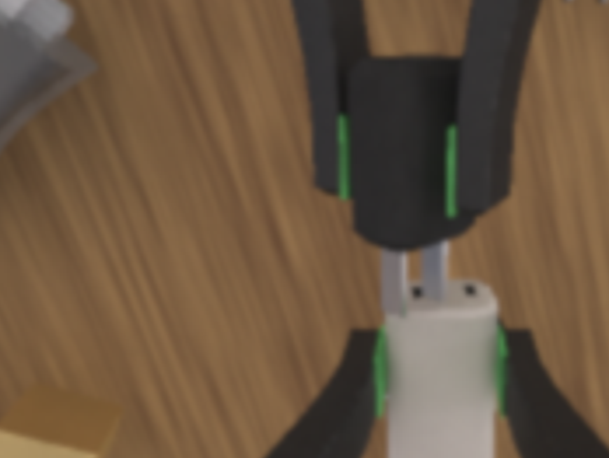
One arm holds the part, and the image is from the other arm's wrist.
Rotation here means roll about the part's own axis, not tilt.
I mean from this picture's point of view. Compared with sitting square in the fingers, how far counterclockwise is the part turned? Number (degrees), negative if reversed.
-19.2
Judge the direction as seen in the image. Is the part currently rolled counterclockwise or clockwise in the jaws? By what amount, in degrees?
clockwise, 19.2 degrees
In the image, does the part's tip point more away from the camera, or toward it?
away
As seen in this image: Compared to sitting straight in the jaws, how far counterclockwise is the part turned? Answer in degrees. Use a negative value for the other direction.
-19.2
